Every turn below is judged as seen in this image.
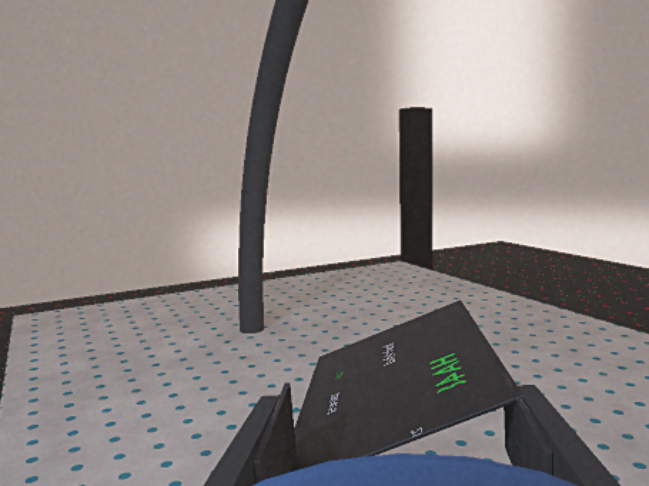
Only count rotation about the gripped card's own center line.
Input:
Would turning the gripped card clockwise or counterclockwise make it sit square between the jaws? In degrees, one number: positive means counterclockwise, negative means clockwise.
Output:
-19
